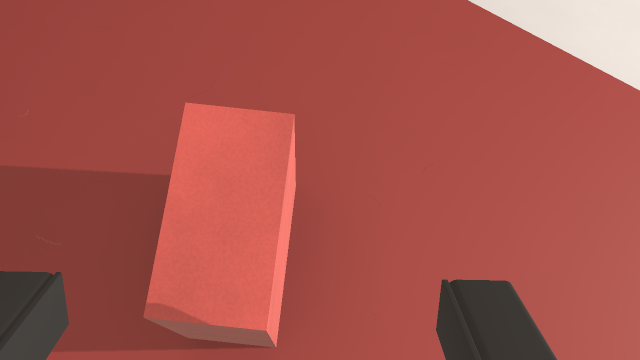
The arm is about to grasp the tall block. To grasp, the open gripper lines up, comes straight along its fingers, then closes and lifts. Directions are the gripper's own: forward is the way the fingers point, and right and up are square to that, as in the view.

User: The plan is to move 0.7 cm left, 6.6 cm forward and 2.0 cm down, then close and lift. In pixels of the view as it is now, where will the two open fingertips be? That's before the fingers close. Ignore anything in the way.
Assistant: (129, 240) and (370, 245)

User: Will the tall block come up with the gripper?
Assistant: Yes.
